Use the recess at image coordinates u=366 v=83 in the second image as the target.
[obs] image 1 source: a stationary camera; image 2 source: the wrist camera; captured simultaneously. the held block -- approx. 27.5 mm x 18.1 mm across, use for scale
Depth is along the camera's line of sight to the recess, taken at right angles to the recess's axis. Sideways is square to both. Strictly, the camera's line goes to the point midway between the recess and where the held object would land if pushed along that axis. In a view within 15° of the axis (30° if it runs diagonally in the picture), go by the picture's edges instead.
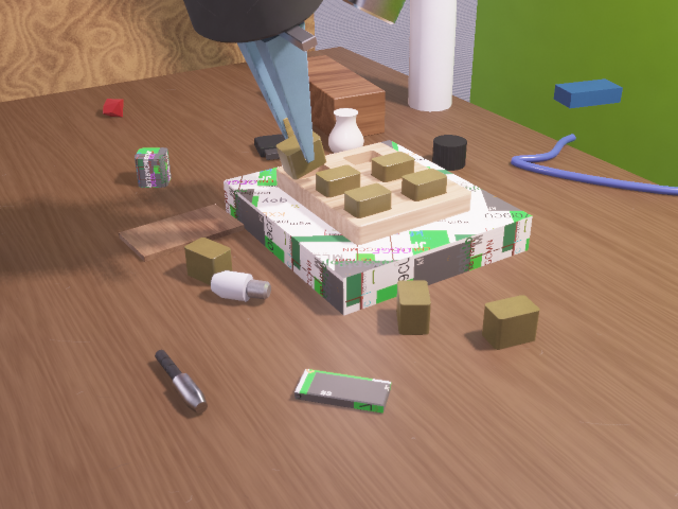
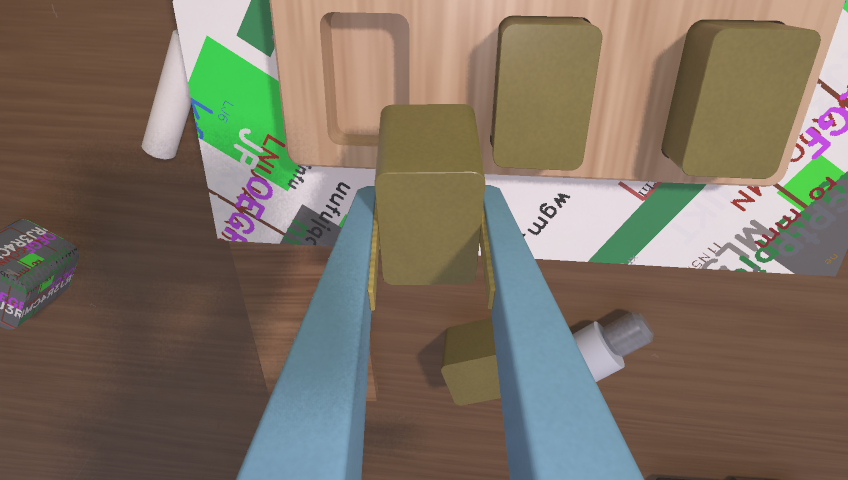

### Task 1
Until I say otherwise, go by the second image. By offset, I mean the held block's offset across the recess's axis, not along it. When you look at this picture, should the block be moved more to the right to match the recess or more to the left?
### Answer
left
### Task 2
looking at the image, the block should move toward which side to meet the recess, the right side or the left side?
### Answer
the left side
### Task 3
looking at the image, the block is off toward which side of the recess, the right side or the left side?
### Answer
the right side
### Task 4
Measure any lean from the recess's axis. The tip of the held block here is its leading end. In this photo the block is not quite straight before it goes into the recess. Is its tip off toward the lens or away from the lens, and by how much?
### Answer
Toward the lens, 12°
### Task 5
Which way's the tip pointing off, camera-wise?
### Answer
Toward the camera.
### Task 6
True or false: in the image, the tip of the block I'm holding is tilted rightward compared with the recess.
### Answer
False
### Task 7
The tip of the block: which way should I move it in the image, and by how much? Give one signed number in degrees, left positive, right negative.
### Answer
-14°
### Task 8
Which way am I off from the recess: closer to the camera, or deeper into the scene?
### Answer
Deeper into the scene.
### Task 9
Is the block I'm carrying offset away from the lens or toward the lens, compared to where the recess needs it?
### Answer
It's offset away from the lens.
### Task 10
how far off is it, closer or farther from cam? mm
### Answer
farther, 4.0 mm
